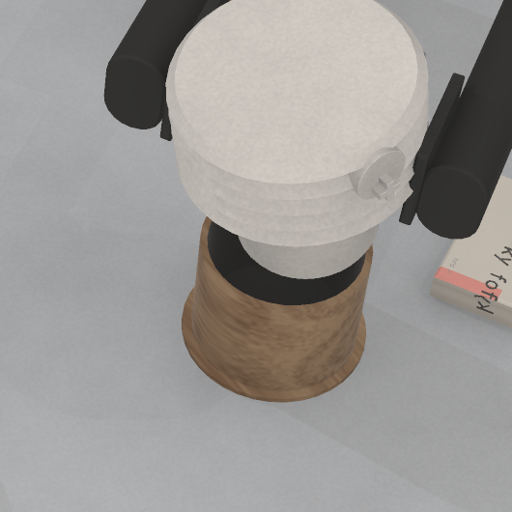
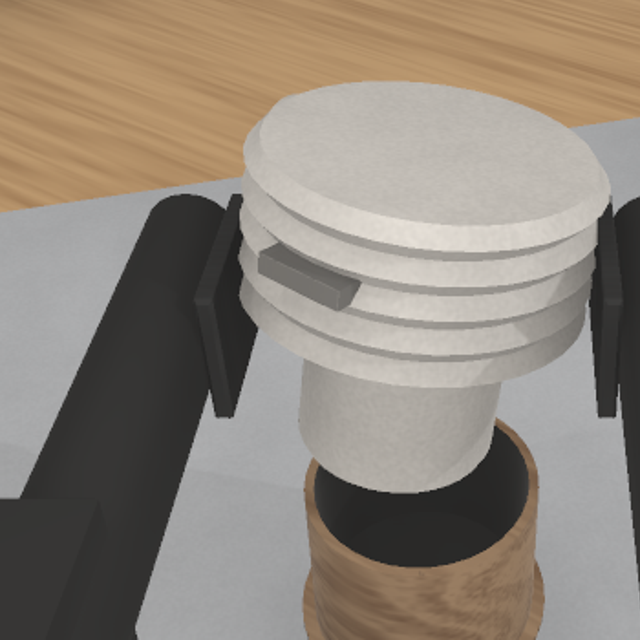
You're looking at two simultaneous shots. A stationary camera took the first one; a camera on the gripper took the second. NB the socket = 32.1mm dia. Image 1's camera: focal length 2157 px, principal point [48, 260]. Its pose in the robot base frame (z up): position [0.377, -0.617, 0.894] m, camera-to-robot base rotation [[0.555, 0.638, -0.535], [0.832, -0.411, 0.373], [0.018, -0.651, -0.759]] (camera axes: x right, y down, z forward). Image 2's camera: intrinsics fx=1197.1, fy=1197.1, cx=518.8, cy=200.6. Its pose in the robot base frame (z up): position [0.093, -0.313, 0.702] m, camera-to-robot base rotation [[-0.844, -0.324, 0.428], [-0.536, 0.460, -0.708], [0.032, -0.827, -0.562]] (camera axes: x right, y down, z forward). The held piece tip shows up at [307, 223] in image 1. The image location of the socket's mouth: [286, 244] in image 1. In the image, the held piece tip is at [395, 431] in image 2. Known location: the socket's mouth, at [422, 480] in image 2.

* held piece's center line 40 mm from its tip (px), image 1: [296, 94]
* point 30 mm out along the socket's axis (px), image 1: [302, 141]
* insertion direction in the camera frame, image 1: [-0.02, 0.65, 0.76]
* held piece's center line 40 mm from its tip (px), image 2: [427, 187]
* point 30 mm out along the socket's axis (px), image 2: [419, 326]
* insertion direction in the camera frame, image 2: [-0.03, 0.83, 0.56]
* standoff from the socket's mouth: 9.0 mm
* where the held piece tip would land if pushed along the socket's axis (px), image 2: [396, 474]
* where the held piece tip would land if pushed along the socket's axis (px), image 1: [302, 253]
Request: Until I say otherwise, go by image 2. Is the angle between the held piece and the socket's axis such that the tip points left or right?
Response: left
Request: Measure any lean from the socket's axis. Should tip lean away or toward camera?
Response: away
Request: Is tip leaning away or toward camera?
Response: toward
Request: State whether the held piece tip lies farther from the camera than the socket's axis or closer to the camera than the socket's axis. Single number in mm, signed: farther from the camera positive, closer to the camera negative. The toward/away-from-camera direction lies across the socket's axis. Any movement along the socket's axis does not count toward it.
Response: 1.4
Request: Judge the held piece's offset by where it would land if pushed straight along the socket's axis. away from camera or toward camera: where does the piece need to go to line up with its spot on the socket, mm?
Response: toward camera, 1.4 mm
